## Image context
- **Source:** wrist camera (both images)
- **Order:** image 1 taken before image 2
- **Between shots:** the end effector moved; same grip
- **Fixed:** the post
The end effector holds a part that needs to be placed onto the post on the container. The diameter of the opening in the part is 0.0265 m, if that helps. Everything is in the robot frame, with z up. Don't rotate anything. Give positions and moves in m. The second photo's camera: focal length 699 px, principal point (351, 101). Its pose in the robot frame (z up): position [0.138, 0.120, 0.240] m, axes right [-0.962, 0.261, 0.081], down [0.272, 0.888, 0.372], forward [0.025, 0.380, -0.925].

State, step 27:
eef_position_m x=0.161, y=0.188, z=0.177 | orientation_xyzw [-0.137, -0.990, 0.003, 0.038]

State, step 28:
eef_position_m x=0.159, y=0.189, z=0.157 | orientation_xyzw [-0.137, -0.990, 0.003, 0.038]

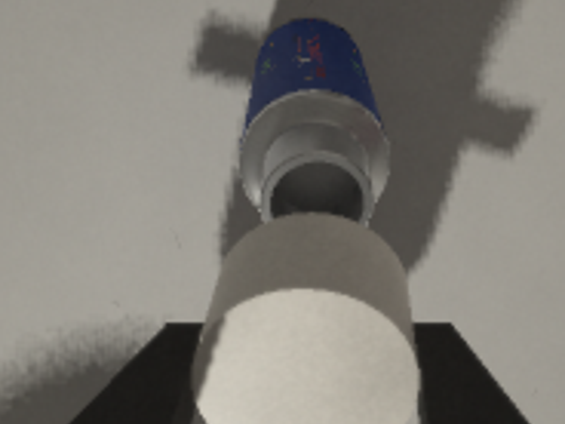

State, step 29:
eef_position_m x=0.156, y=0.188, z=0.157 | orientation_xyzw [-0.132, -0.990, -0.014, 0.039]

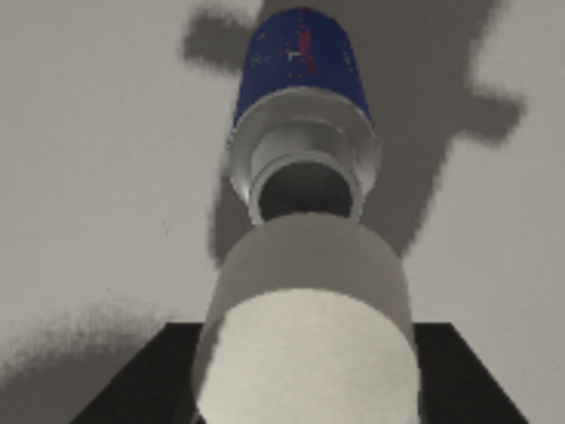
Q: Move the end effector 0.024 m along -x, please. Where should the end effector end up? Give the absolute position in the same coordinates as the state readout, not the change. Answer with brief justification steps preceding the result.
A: Now at x=0.156, y=0.188, z=0.157
Move by x=-0.024, y=0.000, z=0.000
x: 0.156 - 0.024 = 0.132
y: 0.188 + 0.000 = 0.188
z: 0.157 + 0.000 = 0.157
Answer: x=0.132, y=0.188, z=0.157
